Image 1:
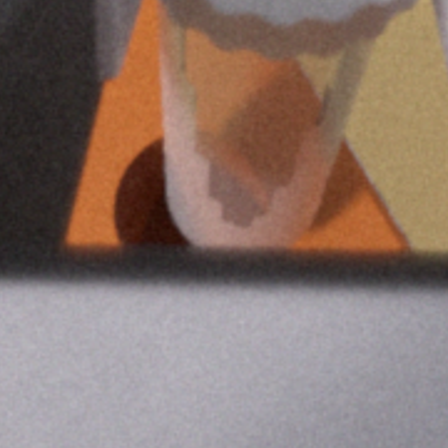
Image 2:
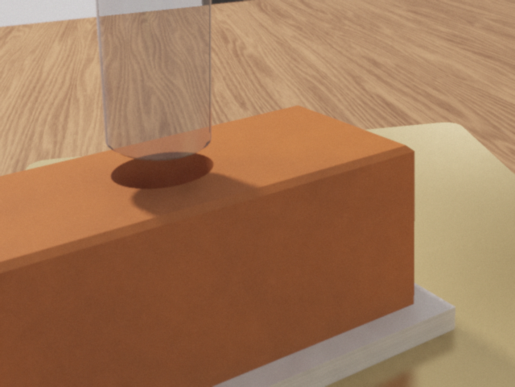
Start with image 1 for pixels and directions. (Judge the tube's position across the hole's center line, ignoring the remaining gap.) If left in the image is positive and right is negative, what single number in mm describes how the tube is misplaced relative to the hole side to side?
-9.8 mm

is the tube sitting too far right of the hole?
yes

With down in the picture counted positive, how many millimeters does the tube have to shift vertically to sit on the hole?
2.0 mm

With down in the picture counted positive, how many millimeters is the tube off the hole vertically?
-2.0 mm

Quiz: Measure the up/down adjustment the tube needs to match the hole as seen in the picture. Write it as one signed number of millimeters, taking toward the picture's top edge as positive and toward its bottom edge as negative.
-2.0 mm

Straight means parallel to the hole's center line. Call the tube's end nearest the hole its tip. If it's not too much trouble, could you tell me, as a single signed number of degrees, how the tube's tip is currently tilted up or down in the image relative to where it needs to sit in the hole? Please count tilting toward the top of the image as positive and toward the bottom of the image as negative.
-6.0°

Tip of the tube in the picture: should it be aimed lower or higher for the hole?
higher

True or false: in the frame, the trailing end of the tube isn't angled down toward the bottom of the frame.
True

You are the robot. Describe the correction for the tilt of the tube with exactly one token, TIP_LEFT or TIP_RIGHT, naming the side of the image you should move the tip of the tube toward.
TIP_RIGHT
